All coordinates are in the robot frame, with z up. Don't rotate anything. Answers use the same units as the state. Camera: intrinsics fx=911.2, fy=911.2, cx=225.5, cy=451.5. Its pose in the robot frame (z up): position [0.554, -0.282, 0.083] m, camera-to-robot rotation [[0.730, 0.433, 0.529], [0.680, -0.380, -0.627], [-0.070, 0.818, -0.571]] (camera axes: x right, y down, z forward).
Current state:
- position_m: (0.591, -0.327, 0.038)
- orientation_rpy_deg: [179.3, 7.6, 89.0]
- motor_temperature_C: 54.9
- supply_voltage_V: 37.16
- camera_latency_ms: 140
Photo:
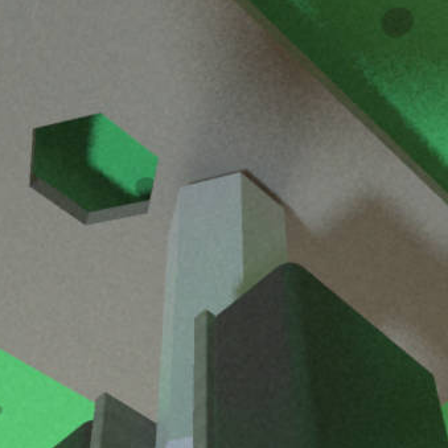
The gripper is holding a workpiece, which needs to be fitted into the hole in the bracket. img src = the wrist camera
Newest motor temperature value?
54.9 C
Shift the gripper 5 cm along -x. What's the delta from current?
(-0.050, 0.000, 0.000)
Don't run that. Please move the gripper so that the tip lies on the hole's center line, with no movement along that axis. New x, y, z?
(0.579, -0.333, 0.038)
